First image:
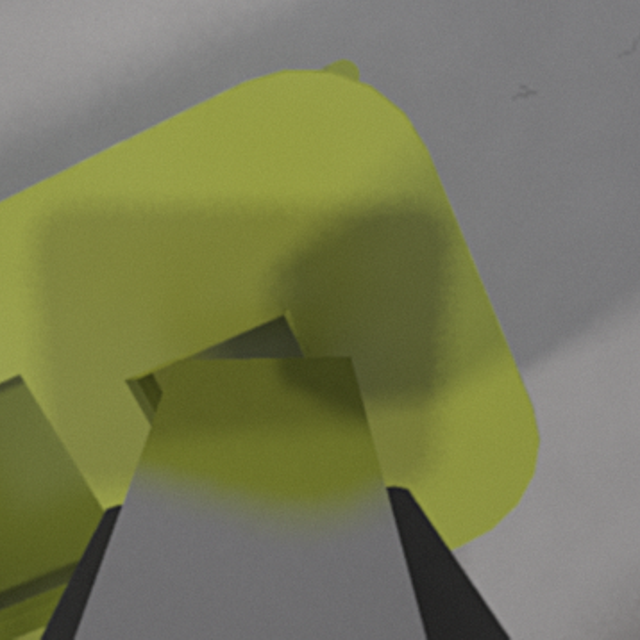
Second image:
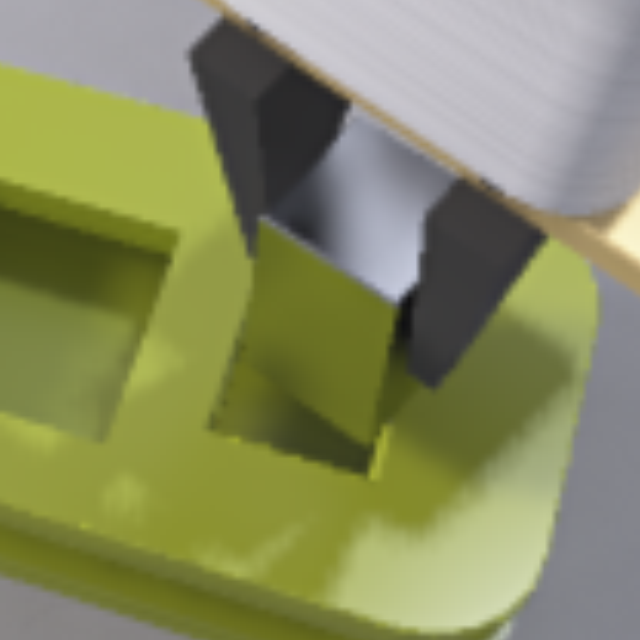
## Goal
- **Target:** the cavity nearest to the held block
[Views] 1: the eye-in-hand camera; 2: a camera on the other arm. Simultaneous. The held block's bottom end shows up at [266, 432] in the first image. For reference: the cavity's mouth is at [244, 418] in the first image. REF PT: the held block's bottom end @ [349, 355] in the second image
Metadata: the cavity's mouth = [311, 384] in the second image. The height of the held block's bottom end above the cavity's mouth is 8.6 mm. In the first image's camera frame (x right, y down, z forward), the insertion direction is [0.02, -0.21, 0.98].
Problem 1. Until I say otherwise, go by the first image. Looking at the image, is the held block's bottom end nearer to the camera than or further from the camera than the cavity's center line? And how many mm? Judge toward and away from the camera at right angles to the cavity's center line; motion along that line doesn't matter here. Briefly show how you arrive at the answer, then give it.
The first image: tip at [266, 432], cavity at [244, 418]
The second image: tip at [349, 355], cavity at [311, 384]
Let g be the gap along the axis, d the offset away from the first image's camera, and s the offset to the right in the first image
s ≈ 3.2 mm
In the first image it looks 1.7 mm out along the axis: 0.55 g + 0.84 d - 0.03 s = 1.7
In the second image it looks 5.9 mm out along the axis: 0.52 g - 0.77 d - 0.38 s = 5.9
Solving: g = 8.6 mm, d = -3.5 mm
=> 3.5 mm nearer

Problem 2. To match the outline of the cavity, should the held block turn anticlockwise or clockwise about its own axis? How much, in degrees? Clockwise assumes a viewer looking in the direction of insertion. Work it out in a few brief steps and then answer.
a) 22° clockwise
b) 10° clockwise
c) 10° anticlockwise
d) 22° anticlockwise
Across its tip, its midline runs from [186, 433] to [348, 431]
Matched to the cavity, that would run from [194, 459] to [341, 404]
So it's rolled about 22° clockwise
=> d

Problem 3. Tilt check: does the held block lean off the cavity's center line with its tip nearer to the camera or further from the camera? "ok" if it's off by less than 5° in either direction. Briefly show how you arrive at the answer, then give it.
If it were straight, the held block would be seen about 34° from end-on
It's seen about 36° from end-on
Its rear end leans 36 - 34 = 2° further from the camera, so its tip points nearer to the camera
=> ok

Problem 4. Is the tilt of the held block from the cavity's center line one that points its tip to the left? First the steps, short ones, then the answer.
Tip at [266, 432]
20 mm back along its center line: [262, 556]
If it were straight, that would be at [271, 551]
The difference has a component of 8.6 px to the left
At about 9.73 px/mm, that's 8.6 / 9.73 = 0.9 mm
Its rear end leans asin(0.9 / 20) = 3° that way, so its tip points to the right
=> no

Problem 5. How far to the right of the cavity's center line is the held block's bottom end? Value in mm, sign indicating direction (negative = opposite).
3.2
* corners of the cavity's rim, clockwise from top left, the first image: [134, 383], [284, 317], [352, 453], [207, 511]
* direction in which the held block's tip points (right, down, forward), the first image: [0.06, -0.24, 0.97]
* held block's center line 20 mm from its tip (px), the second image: [362, 286]
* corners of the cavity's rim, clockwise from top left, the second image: [256, 298], [407, 343], [371, 474], [213, 426]
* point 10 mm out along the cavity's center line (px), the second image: [320, 352]
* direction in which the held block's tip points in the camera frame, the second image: [0.07, 0.55, 0.83]
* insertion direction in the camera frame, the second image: [0.01, 0.54, 0.84]
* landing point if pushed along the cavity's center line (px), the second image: [341, 383]
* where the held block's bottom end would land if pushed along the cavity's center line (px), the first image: [264, 398]

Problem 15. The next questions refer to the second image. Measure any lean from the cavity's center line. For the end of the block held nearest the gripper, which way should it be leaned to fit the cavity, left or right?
right
